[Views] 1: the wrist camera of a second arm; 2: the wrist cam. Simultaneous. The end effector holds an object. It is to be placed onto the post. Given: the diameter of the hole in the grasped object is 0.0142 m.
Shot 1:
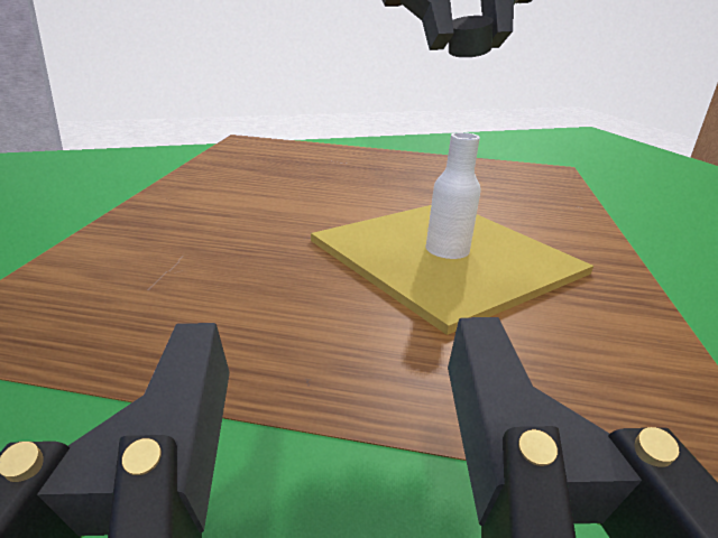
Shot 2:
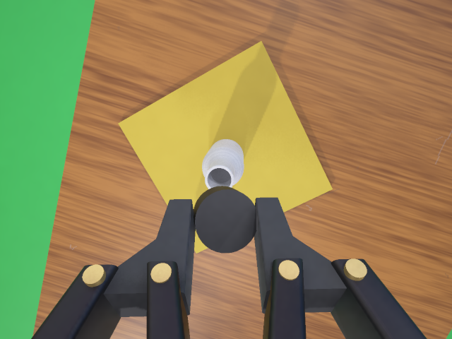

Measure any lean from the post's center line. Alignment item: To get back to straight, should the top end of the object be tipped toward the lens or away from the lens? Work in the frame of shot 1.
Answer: The top end should be tipped 14° away from the lens.
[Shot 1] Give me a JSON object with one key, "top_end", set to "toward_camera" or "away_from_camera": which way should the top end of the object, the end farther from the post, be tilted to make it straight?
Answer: {"top_end": "away_from_camera"}
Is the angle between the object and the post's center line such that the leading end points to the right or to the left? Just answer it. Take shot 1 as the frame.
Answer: Right
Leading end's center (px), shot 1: (469, 50)
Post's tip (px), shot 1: (465, 135)
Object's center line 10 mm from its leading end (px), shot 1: (470, 25)
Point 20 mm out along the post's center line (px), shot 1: (472, 89)
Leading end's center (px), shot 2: (221, 214)
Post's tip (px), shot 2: (219, 179)
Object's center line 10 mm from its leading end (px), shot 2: (226, 220)
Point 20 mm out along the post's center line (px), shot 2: (215, 193)
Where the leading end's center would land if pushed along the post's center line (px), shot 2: (226, 183)
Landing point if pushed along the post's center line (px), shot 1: (457, 134)
